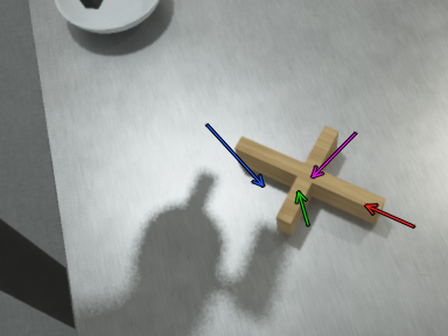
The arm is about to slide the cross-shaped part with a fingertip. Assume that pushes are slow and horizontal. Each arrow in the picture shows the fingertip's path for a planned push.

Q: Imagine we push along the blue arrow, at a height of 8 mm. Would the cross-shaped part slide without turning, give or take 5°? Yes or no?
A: No
